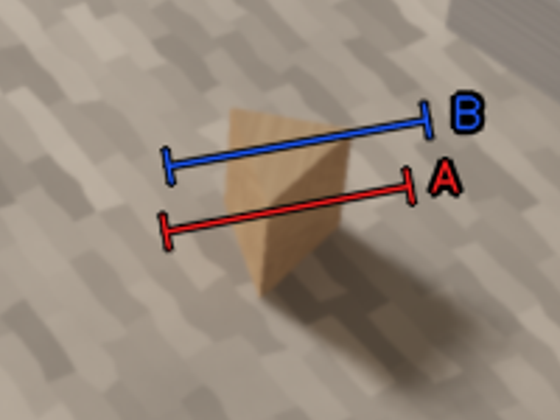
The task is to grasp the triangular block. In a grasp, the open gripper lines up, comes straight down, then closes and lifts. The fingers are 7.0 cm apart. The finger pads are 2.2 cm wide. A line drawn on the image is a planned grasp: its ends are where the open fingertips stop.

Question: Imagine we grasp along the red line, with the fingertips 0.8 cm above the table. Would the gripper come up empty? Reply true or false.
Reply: false
